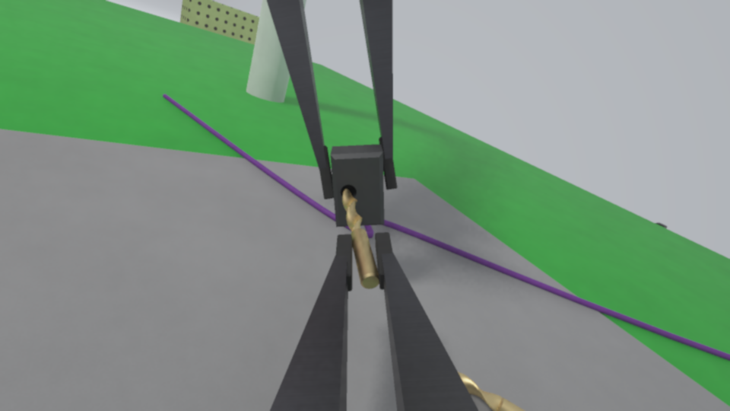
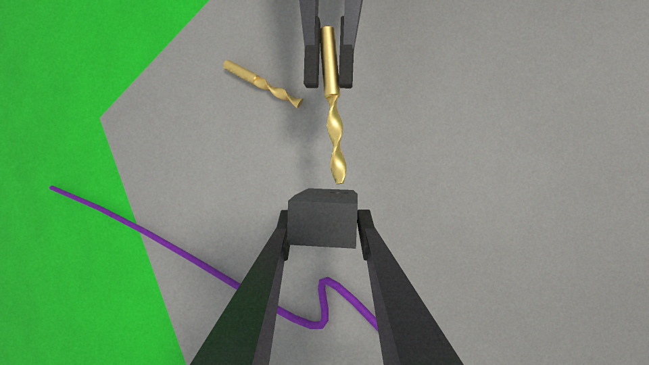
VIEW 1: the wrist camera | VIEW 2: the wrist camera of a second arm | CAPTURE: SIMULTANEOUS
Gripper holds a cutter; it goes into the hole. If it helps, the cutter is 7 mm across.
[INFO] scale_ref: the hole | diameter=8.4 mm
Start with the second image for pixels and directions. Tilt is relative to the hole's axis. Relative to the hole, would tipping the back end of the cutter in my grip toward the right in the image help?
Yes
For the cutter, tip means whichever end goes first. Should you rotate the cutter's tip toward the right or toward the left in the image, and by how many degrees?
Toward the left, 7°
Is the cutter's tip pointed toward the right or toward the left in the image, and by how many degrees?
Toward the right, 7°
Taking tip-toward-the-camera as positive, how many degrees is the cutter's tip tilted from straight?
6 degrees
